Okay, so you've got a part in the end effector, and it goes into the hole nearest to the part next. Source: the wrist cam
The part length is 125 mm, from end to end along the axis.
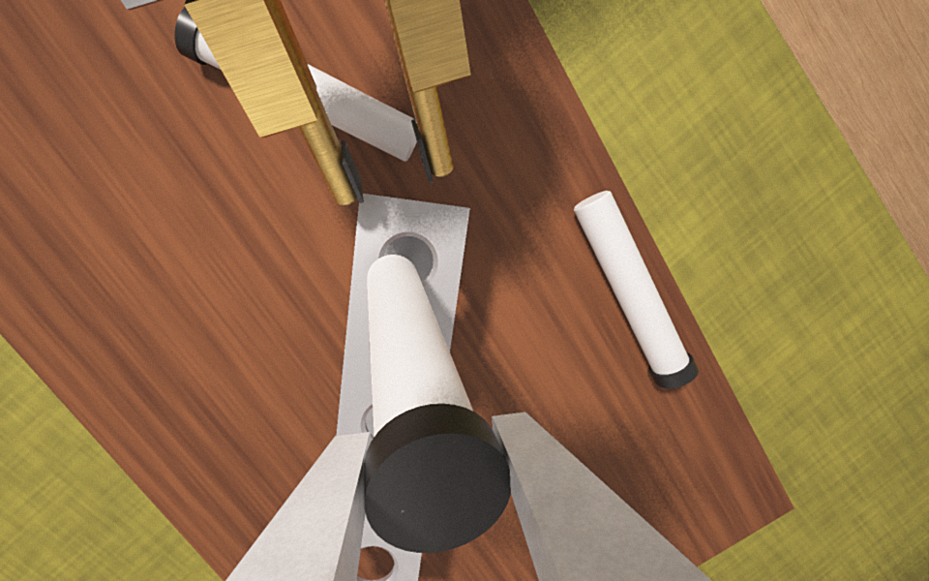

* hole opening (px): [408, 262]
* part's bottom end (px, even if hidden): [392, 278]
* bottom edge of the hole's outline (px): [408, 287]
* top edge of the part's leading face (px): [392, 256]
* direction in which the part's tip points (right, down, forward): [-0.18, -0.33, 0.93]
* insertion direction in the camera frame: [-0.08, -0.18, 0.98]
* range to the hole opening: 20.5 cm
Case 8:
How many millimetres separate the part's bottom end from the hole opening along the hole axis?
Can't tell exactly from nearly end-on: probably 4 to 25 mm. A side view would help.
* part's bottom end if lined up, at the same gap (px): [408, 265]
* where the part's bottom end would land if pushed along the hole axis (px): [393, 274]
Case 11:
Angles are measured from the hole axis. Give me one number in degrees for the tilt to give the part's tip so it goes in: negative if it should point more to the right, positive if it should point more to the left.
-6°
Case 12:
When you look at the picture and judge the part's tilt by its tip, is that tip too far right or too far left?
The tip is too far left.
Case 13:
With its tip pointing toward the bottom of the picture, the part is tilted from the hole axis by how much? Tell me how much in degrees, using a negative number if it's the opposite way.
-9
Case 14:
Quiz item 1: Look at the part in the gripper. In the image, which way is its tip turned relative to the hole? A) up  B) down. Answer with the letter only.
A
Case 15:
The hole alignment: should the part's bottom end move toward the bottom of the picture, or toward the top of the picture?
up
